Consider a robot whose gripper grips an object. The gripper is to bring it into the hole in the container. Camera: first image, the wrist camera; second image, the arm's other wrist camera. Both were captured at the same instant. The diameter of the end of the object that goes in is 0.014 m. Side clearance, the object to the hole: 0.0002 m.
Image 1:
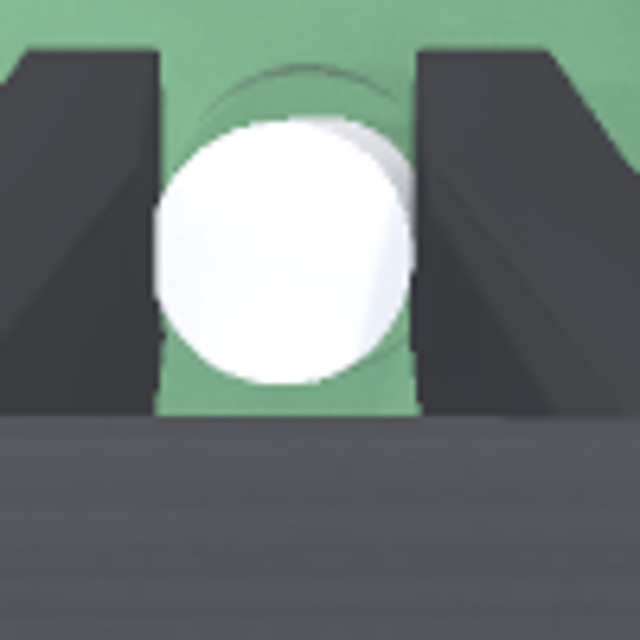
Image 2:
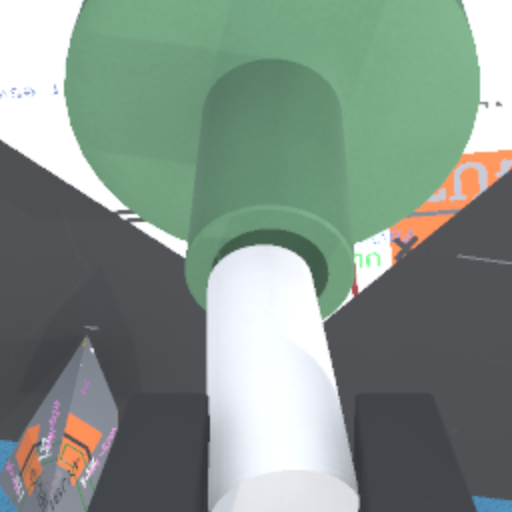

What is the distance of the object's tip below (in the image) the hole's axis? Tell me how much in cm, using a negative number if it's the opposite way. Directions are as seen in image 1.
-0.1

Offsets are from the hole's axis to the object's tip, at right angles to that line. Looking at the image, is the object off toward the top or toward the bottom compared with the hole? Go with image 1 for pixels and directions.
It's off toward the top of the image.

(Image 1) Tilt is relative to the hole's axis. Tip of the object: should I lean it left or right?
Left.

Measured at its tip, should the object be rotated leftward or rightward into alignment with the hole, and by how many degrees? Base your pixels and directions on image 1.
Leftward, 5°

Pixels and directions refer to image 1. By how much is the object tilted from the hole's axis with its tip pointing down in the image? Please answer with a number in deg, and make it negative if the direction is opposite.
0
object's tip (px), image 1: (327, 211)
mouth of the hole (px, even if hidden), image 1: (309, 226)
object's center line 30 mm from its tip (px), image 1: (285, 249)
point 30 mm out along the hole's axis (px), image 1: (312, 267)
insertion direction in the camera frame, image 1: [0.00, -0.08, 1.00]
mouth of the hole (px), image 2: (270, 274)
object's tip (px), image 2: (260, 285)
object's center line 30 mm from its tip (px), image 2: (283, 496)
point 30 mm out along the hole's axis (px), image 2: (267, 484)
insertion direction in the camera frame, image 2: [0.00, -0.52, 0.86]
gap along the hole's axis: 0.1 cm
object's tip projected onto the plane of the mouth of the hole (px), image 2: (260, 280)
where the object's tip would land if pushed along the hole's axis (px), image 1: (326, 210)

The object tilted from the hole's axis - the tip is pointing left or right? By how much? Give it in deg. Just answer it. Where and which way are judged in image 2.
left, 5°

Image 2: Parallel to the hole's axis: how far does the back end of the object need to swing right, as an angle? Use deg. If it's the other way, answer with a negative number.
-5
